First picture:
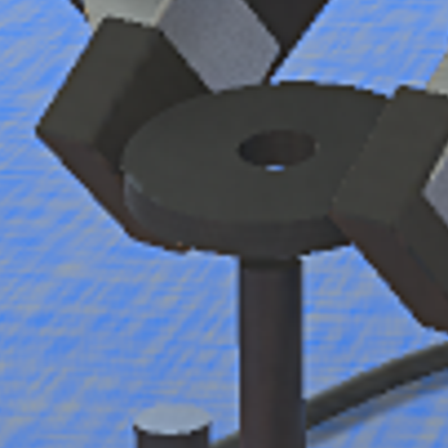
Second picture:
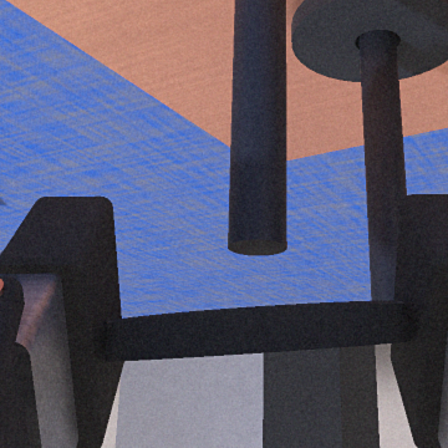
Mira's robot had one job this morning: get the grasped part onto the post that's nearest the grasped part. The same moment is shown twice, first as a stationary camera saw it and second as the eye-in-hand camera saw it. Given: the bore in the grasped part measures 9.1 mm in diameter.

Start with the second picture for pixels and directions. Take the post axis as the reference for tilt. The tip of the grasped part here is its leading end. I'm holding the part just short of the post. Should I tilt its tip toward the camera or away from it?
Away from the camera.
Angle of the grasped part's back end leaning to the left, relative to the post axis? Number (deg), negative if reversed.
-4
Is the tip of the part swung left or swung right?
It's swung left.
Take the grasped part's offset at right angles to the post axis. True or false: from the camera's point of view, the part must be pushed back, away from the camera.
True
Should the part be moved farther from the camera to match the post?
Yes
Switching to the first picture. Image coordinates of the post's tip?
[269, 261]
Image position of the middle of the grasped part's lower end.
[280, 183]
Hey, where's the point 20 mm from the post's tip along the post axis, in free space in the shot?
[266, 87]
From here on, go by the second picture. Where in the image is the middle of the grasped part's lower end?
[256, 312]
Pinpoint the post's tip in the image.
[257, 248]
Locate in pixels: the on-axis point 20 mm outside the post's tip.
[255, 418]
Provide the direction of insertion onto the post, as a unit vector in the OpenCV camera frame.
[0.01, -0.92, 0.39]
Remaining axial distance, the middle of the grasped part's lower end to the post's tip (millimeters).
8.4 mm
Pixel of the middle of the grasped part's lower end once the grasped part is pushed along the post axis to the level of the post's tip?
[256, 243]
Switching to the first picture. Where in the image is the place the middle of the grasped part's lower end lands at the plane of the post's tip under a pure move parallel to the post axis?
[281, 256]
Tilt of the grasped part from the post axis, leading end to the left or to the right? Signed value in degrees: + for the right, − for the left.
3
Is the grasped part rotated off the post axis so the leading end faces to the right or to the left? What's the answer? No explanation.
right
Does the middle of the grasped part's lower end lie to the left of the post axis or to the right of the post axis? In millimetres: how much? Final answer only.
right, 1.4 mm
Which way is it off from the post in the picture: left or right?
Right
